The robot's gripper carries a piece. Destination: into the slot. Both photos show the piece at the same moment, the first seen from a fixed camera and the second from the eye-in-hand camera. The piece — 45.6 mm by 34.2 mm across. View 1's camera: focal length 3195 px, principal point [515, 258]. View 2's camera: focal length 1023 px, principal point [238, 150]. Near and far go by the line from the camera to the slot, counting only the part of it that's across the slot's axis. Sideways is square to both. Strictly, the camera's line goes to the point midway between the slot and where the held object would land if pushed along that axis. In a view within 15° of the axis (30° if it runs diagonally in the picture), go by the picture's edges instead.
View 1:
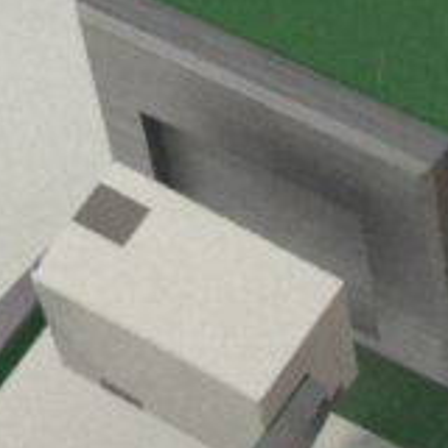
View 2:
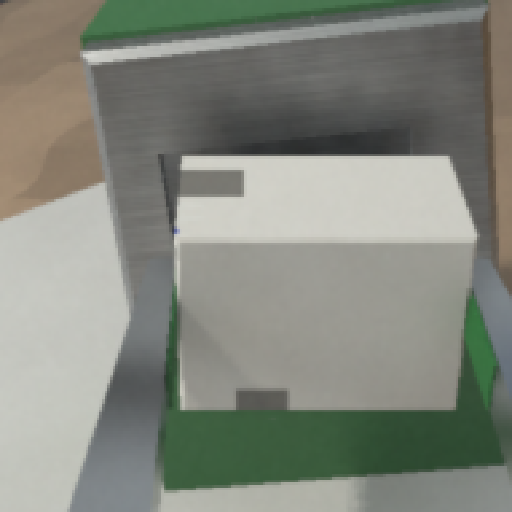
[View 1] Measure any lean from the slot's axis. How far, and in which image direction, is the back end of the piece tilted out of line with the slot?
5° to the right
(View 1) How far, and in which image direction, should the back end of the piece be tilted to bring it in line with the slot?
5° to the left
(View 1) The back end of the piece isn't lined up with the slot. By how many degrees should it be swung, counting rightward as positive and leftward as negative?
-5°
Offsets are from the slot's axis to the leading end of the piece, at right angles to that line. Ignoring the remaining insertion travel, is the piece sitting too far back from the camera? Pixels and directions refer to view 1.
No.
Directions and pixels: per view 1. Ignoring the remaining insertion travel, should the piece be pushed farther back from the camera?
Yes.
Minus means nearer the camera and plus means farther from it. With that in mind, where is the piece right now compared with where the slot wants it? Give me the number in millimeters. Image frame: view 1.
-3.7 mm
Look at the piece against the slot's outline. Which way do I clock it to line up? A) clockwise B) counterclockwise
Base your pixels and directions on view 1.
B
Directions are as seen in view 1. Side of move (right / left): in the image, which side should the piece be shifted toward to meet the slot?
Left
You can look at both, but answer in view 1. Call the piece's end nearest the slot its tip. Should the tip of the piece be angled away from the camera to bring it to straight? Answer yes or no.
yes
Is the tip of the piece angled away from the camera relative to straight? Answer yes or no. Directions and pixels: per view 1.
no
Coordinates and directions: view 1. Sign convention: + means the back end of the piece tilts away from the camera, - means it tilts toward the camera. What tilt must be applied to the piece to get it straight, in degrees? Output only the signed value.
-6
